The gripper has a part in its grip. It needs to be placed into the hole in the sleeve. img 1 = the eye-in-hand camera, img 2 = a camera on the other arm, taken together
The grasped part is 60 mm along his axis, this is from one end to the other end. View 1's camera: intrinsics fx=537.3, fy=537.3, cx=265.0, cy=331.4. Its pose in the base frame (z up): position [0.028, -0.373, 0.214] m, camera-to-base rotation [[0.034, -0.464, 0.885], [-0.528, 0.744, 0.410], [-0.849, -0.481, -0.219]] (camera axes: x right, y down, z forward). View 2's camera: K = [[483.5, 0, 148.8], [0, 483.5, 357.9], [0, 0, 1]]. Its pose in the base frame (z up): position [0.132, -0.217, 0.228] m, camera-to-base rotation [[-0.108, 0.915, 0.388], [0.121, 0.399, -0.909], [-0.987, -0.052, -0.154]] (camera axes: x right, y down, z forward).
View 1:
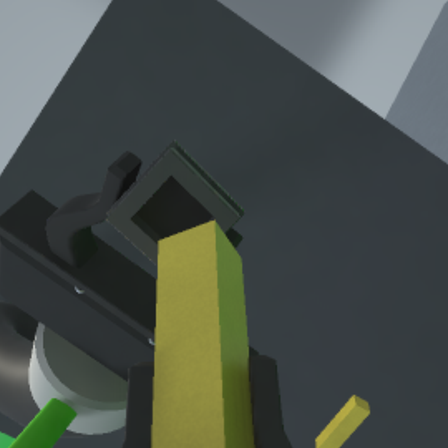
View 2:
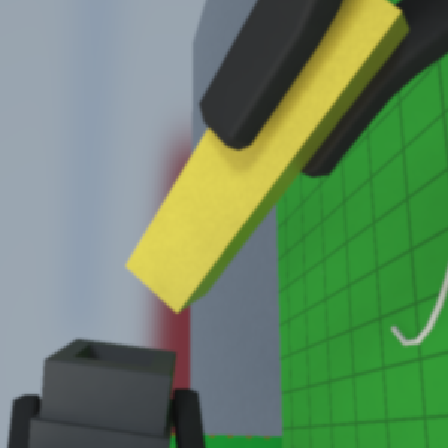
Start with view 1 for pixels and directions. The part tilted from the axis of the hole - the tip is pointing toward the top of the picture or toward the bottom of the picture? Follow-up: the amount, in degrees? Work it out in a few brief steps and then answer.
Tip at (201, 249)
50 mm back along its center line: (205, 433)
If it were straight, that would be at (194, 306)
The difference has a component of 148.0 px toward the bottom of the picture
At about 4.95 px/mm, that's 148.0 / 4.95 = 29.9 mm
Its back end leans asin(29.9 / 50) = 37° that way, so its tip points toward the top of the picture
Answer: up, 37°
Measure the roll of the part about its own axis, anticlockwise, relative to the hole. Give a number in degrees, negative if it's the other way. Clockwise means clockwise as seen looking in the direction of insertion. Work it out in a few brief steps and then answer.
Across its tip, its midline runs from (174, 259) to (228, 239)
Matched to the hole, that would run from (180, 264) to (222, 234)
So it's rolled about 19° clockwise
Answer: -19
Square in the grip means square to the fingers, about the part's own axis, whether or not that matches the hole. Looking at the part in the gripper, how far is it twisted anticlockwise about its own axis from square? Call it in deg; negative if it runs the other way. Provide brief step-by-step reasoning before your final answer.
Across its tip, its midline runs from (174, 259) to (228, 239)
Square in the fingers, that would run from (170, 251) to (231, 248)
So it's rolled about 24° anticlockwise
Answer: 24
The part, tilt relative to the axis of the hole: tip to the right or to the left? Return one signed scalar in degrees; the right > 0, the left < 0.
-1
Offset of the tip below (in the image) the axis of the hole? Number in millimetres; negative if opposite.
5.3
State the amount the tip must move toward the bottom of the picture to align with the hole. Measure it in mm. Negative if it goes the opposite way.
-5.3
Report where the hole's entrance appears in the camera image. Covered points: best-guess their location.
(173, 219)
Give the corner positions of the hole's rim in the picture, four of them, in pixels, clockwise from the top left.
(171, 174), (216, 219), (175, 261), (129, 219)
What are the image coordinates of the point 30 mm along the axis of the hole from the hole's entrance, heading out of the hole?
(163, 236)
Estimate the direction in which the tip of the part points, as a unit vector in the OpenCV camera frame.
[-0.08, -0.83, 0.55]
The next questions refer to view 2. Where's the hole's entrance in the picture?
(117, 354)
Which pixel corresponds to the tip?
(167, 280)
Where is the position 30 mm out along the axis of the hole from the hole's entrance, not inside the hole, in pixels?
(131, 222)
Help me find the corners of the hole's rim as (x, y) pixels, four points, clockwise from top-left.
(73, 356), (90, 343), (156, 352), (149, 367)
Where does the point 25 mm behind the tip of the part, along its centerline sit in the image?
(231, 187)
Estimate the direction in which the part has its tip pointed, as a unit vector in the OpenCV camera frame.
[-0.48, 0.64, 0.60]
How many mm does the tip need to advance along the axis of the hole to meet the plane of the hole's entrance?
18.2 mm
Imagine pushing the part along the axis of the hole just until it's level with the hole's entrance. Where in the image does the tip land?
(158, 358)
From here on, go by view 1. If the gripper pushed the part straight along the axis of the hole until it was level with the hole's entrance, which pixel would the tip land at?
(202, 237)
